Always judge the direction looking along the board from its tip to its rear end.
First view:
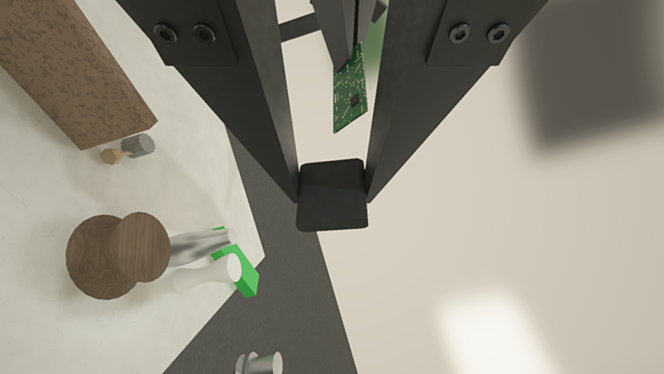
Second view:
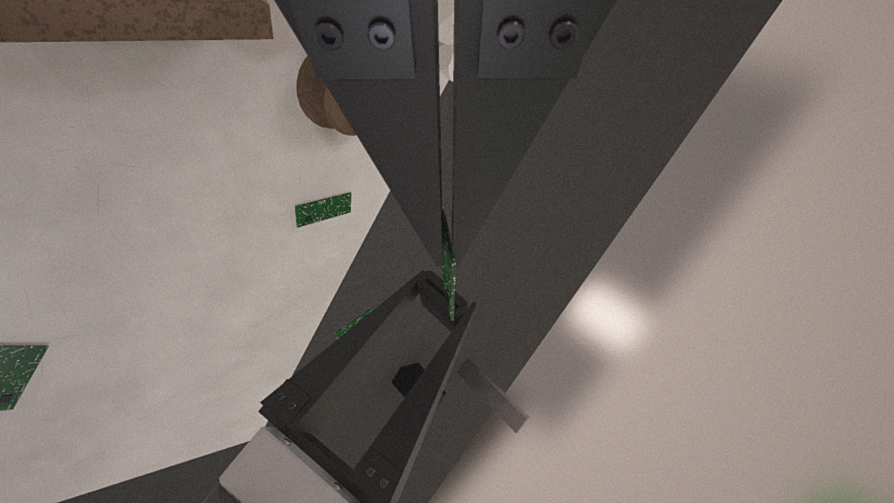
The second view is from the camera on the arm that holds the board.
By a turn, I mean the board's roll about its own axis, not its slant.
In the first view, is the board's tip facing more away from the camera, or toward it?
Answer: Toward
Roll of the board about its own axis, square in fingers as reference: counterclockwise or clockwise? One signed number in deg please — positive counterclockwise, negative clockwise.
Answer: -10
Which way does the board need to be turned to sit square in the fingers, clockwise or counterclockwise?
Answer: Counterclockwise
